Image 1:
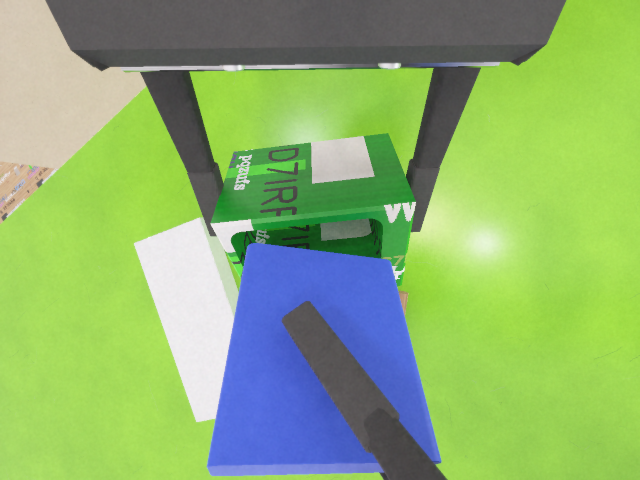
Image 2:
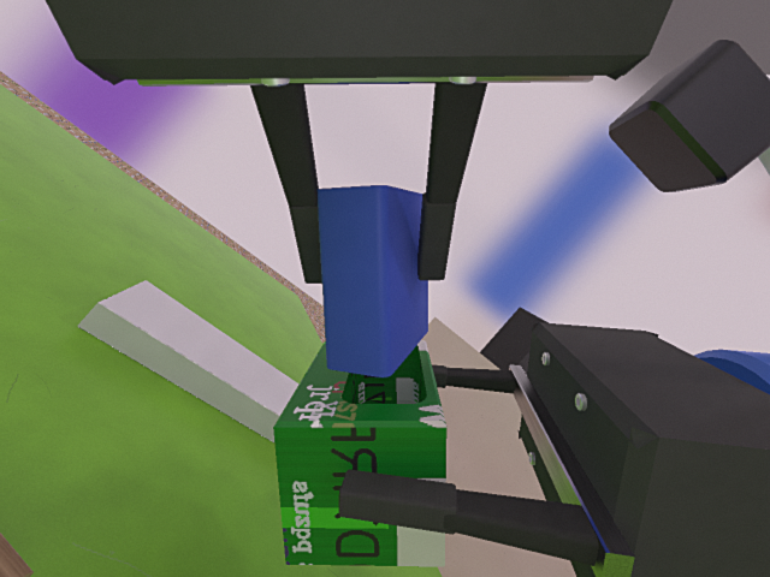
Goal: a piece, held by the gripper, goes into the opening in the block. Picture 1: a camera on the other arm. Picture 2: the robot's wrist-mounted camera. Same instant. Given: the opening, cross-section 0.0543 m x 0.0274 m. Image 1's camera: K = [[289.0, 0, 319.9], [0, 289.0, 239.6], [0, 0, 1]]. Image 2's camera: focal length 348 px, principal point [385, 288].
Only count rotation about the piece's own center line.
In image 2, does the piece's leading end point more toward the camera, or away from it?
away
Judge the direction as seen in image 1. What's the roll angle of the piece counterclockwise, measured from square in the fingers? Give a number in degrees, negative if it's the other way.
-23
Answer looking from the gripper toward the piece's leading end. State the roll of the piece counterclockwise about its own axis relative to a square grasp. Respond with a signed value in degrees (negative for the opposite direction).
-23
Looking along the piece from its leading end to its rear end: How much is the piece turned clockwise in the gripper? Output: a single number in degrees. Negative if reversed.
-23
